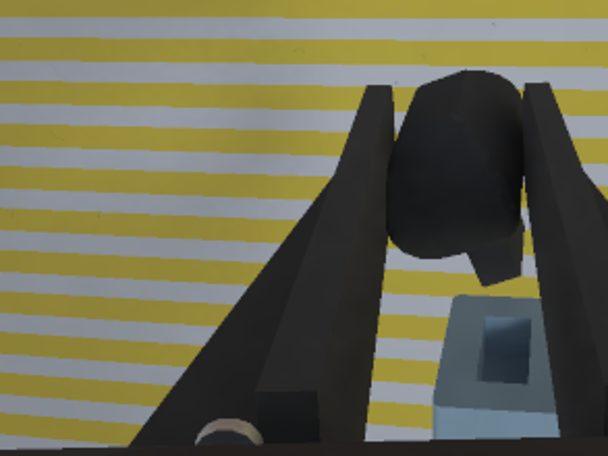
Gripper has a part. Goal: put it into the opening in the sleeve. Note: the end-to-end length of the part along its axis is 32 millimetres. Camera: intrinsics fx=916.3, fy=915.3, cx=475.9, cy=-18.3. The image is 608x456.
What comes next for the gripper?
Swing the part's tail end 22° to the right, pivoting on its tip. Move the part 2.4 mm toward the viewer. Then push it straight in.

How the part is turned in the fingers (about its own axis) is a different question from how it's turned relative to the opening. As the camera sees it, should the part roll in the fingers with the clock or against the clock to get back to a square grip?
against the clock

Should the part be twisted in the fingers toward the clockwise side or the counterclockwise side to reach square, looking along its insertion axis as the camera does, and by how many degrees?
the counterclockwise side, 7 degrees

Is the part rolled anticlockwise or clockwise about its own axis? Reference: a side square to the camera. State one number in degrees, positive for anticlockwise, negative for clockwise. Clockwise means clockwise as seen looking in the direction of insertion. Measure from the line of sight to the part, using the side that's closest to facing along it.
-16
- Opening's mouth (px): (505, 348)
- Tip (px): (505, 256)
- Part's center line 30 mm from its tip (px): (439, 108)
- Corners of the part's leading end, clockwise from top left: (491, 238), (524, 227), (521, 276), (484, 287)
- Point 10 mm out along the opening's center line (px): (505, 298)
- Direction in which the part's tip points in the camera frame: [0.38, 0.90, 0.21]
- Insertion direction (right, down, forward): [0.01, 0.97, 0.25]
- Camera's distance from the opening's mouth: 17.7 cm
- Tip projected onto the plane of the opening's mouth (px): (505, 339)
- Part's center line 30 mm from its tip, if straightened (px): (505, 97)
